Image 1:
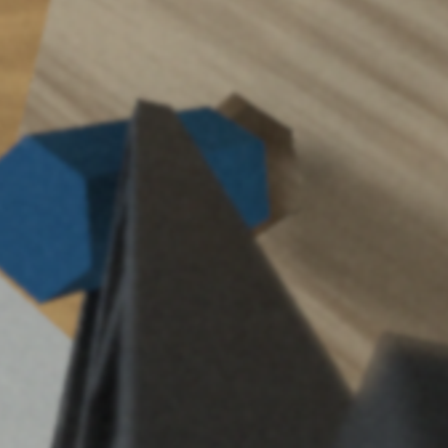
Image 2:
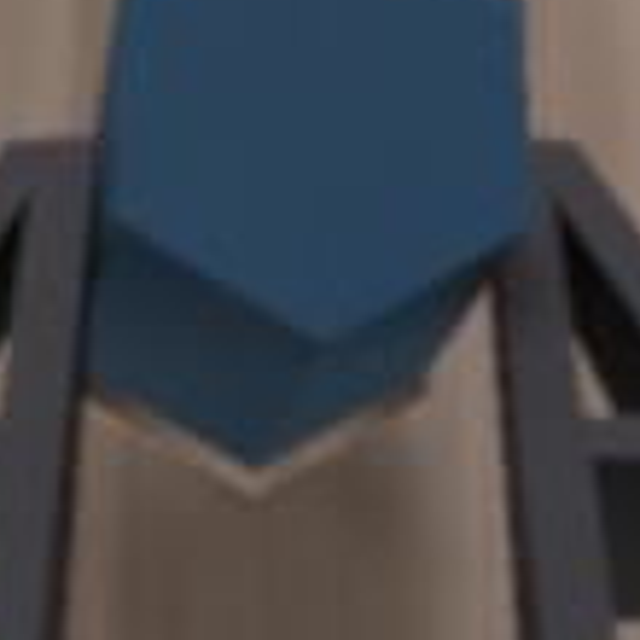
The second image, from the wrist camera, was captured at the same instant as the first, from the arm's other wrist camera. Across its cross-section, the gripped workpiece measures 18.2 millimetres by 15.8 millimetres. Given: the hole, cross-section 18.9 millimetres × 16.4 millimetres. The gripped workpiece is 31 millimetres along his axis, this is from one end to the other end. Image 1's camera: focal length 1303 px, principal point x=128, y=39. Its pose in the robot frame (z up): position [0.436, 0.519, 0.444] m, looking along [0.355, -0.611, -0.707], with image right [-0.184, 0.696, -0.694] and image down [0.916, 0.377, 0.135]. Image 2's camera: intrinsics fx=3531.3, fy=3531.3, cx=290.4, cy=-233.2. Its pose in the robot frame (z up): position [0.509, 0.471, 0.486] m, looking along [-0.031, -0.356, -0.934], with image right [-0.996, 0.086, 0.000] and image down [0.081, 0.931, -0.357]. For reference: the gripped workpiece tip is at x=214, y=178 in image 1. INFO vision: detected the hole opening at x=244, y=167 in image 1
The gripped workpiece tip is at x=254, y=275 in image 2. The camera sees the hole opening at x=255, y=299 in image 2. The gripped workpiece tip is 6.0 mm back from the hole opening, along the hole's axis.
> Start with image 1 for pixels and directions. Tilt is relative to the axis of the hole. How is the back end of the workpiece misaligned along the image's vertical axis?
Tilted up

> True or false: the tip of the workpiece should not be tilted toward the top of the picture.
False

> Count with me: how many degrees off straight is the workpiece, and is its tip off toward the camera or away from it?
4.4 degrees, away from the camera.

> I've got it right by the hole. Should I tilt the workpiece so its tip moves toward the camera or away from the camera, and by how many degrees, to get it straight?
Tip toward the camera, 4.4°

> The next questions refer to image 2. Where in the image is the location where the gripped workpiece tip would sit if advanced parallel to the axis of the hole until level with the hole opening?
x=255, y=303

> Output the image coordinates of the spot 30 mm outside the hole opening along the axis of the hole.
x=248, y=137

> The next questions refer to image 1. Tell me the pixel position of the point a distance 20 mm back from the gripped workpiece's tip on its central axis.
x=106, y=202

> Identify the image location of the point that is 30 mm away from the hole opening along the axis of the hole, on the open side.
x=73, y=222

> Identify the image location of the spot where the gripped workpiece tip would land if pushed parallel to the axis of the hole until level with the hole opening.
x=245, y=168

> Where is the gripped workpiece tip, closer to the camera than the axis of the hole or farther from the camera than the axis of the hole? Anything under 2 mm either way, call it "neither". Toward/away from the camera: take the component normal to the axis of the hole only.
neither
